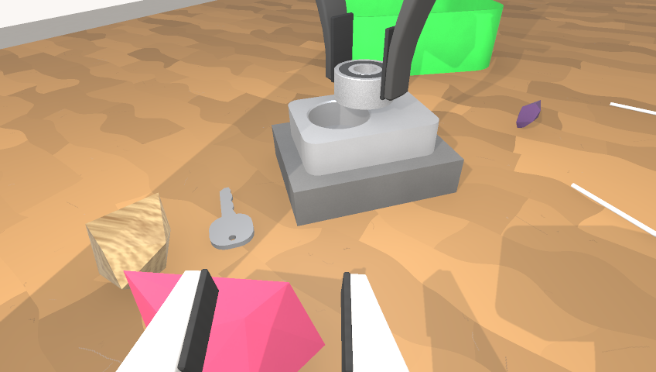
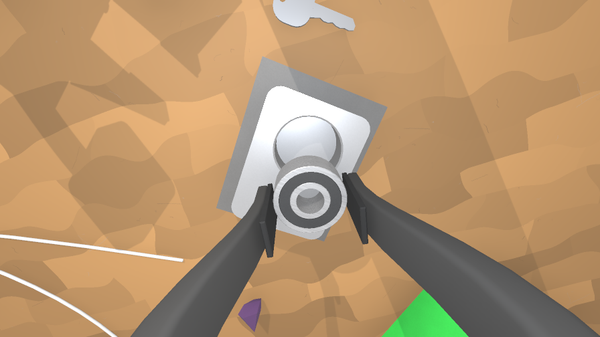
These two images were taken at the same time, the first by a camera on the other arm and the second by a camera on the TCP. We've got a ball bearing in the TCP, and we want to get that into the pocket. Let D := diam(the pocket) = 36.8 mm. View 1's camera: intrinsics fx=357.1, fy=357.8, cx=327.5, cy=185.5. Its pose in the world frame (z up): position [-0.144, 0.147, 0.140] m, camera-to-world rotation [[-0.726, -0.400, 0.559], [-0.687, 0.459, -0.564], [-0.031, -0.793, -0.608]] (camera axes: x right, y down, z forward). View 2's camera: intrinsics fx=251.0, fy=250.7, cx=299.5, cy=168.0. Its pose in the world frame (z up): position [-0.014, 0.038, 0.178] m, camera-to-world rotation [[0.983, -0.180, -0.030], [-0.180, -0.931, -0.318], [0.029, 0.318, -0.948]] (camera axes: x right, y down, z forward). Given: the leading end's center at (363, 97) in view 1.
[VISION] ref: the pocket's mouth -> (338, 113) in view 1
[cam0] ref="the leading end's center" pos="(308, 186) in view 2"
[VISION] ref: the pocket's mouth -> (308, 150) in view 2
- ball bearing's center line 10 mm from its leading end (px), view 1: (364, 81)
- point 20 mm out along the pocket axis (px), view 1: (338, 80)
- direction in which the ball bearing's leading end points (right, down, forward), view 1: [0.01, 0.80, 0.60]
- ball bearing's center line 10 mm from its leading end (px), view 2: (309, 194)
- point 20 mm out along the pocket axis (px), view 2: (310, 161)
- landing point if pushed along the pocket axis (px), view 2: (307, 183)
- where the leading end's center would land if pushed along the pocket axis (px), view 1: (363, 104)
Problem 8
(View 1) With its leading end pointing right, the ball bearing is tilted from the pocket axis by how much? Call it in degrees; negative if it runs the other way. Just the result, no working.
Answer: -1
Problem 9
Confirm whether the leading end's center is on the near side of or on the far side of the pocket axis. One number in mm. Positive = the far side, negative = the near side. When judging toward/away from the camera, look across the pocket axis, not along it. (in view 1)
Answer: 12
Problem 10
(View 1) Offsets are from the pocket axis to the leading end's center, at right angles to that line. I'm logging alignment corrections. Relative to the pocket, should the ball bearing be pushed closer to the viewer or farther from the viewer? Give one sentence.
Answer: It should be pushed closer to the viewer.
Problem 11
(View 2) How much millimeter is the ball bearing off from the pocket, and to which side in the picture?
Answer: 4 mm to the left
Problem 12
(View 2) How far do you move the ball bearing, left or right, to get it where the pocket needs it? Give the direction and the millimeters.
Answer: 4 mm right
